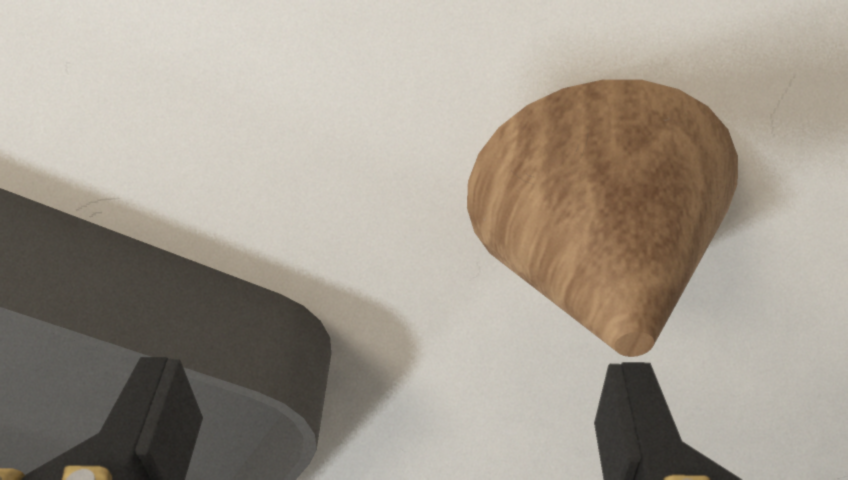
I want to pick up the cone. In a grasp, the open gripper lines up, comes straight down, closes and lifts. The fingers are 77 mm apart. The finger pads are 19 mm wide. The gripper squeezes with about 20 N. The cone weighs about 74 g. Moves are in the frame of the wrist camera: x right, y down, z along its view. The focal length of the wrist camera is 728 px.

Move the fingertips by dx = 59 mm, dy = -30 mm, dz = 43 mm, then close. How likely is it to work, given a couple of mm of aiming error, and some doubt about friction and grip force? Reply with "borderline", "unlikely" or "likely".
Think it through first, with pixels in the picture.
Open fingertips: (486, 231) and (800, 233)
Their height above the table: 45 mm
Way in: clear.
Between the pads: nothing. They close 1 mm to the side of it.
Answer: unlikely
